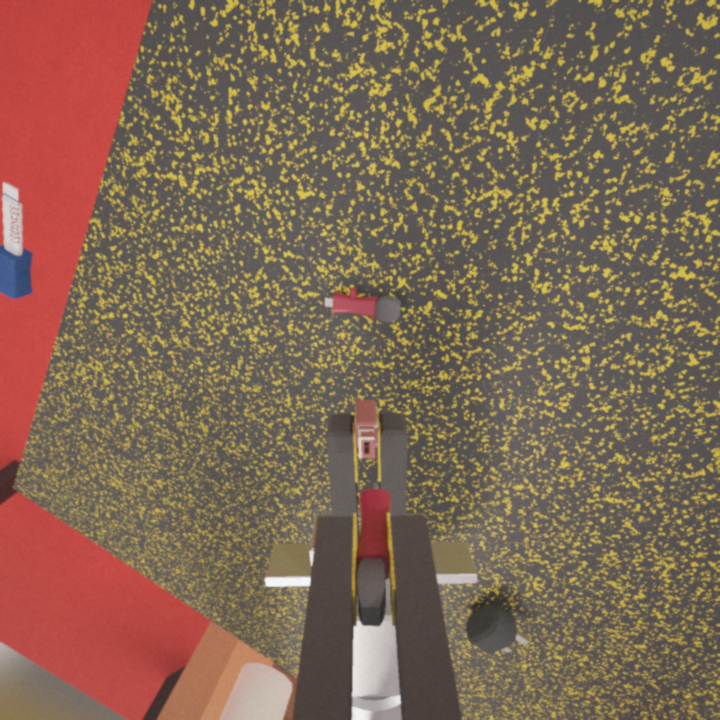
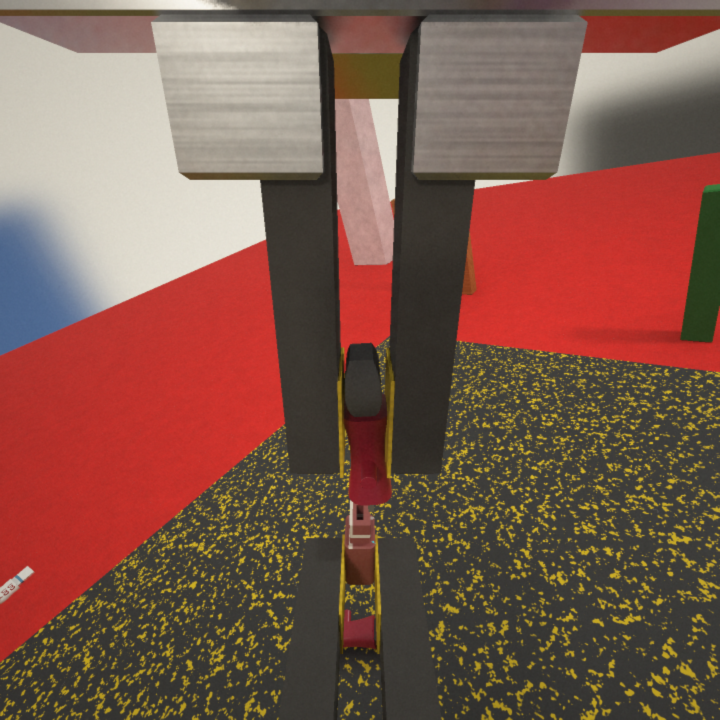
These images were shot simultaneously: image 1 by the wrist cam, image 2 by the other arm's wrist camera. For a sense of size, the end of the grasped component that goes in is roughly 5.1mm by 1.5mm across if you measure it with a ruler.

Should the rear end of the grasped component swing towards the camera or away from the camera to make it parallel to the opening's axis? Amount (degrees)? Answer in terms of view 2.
away, 0.9 degrees
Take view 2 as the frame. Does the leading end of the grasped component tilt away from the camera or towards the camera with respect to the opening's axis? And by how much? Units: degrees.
away, 0.9 degrees
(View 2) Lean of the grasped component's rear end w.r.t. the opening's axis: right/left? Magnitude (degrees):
left, 3.4 degrees
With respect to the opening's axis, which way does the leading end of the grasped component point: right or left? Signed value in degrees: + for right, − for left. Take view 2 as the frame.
3.4
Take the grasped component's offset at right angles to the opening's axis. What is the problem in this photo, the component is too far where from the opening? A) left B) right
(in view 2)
B
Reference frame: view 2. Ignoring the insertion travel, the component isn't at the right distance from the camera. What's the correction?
Move it farther from the camera.
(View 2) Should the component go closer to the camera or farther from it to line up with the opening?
Farther
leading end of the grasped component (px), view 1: x=375, y=488
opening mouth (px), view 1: x=366, y=447
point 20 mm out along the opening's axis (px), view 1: x=367, y=487
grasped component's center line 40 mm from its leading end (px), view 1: x=371, y=600
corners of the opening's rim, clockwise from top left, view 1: x=363, y=441, x=369, y=441, x=369, y=453, x=364, y=454
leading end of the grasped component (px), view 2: x=371, y=504
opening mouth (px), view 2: x=359, y=512
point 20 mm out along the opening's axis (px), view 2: x=359, y=458
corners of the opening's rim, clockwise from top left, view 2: x=356, y=504, x=363, y=504, x=363, y=520, x=356, y=520
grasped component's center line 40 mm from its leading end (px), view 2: x=362, y=368
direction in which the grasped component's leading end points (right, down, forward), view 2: [0.06, 0.89, 0.45]
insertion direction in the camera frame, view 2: [0.00, 0.90, 0.44]
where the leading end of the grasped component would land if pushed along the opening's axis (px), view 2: x=370, y=536
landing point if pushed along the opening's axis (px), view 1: x=374, y=465
